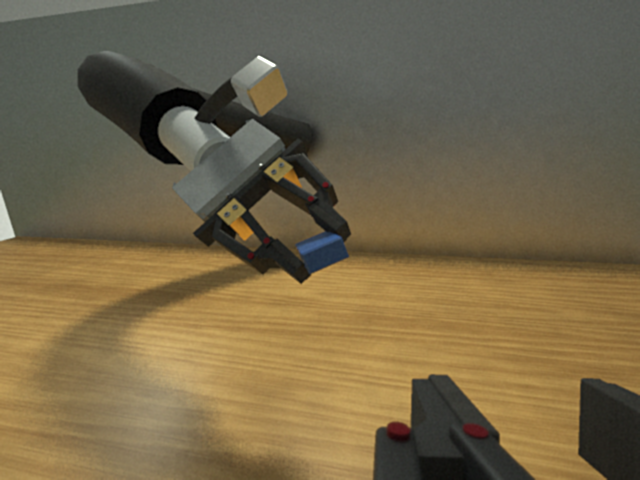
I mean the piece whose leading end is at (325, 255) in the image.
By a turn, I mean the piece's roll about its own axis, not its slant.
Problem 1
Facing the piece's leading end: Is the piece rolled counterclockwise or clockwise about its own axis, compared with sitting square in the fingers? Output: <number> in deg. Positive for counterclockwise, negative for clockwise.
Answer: -20
